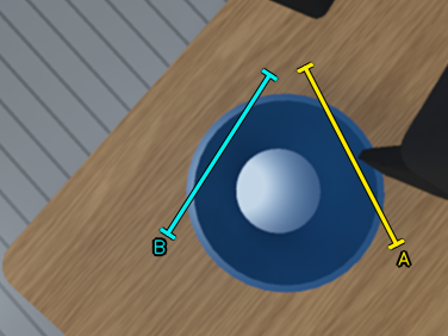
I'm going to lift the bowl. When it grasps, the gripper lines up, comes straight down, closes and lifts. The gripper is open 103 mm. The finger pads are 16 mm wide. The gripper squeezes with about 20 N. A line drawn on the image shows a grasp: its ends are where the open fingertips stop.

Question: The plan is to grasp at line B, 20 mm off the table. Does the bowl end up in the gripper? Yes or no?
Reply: No
